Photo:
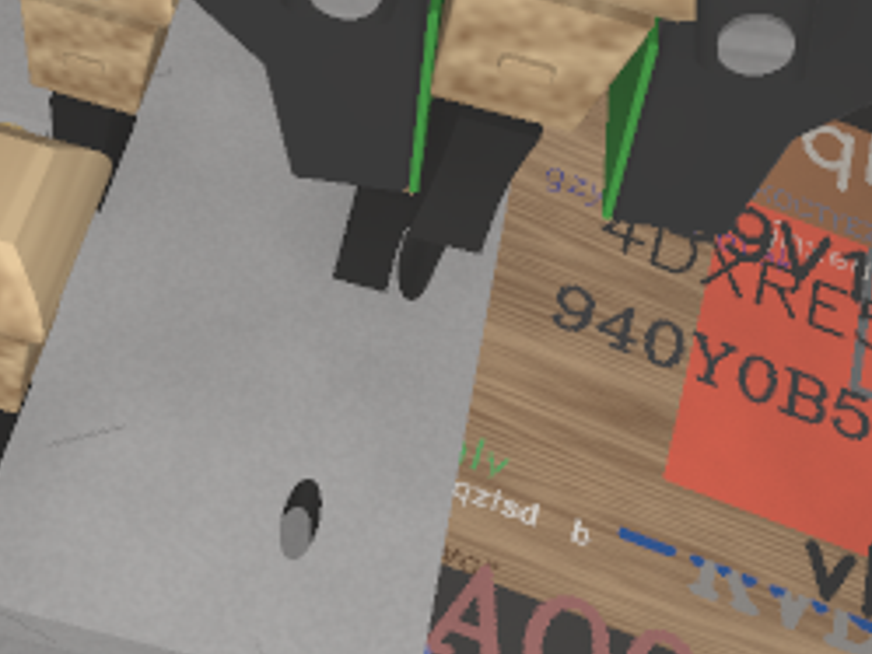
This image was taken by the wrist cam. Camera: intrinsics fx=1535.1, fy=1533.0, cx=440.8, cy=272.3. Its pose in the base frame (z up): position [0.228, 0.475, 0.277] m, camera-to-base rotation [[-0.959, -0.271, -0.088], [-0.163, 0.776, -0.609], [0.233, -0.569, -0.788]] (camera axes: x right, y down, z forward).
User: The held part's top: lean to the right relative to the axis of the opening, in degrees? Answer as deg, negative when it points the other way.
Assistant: +2
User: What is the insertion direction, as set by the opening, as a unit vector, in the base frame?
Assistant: [0.00, 0.00, -1.00]
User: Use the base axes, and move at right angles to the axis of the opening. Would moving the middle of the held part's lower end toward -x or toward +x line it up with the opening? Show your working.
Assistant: Move to the right ≈ -1.6 mm, along [-0.99, 0.10, 0.00]
Move further from the camera ≈ -12.8 mm, along [-0.10, -0.99, 0.00]
x: -1.6 × -0.99 + -12.8 × -0.1 = 2.9 mm
Final answer: +x
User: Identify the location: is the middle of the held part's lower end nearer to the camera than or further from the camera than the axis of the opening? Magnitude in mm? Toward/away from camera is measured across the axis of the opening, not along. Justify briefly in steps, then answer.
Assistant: Tip at x=415, y=262, opening at x=300, y=518
Gap along the axis ≈ 27.7 mm
Pushed straight in, it lands at x=355, y=418
Its miss has a component of 112.9 px further from the camera
Scale that way ≈ 8.83 px/mm
Offset = 112.9 / 8.83 = 12.8 mm
Final answer: Further, 12.8 mm
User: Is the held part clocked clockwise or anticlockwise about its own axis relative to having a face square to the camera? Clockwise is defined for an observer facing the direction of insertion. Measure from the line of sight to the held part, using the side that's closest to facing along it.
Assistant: Anticlockwise
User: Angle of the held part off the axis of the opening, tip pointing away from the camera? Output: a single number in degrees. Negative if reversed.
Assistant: +4
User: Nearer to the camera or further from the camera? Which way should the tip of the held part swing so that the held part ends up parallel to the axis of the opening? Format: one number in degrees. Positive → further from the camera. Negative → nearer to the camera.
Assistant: -4
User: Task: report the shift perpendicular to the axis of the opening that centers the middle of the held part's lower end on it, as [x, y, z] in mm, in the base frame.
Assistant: [2.9, 12.5, 0.0]
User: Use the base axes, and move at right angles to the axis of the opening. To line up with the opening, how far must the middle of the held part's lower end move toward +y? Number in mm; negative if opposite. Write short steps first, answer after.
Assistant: Move to the right ≈ -1.6 mm, along [-0.99, 0.10, 0.00]
Move further from the camera ≈ -12.8 mm, along [-0.10, -0.99, 0.00]
y: -1.6 × 0.1 + -12.8 × -0.99 = 12.5 mm
Final answer: +12.5
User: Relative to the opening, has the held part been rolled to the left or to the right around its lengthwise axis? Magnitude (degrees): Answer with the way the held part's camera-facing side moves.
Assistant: Right, 3 deg
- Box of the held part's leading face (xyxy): [397, 225, 432, 300]
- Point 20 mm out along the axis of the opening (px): x=338, y=415
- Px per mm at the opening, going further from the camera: 9.3
